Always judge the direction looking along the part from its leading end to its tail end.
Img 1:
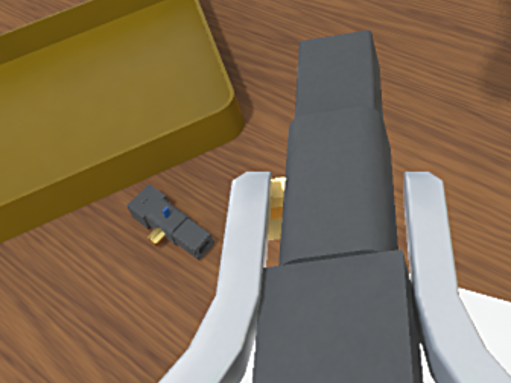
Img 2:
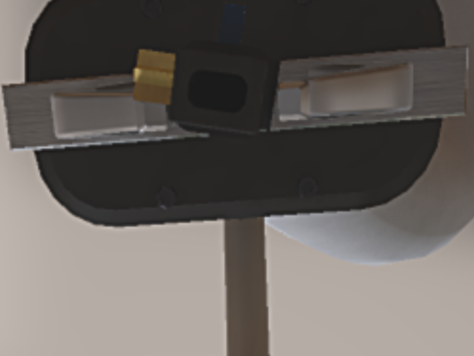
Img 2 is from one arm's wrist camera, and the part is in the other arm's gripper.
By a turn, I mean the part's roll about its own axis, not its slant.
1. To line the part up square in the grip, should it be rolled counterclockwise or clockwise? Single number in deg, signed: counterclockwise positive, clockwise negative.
11.7
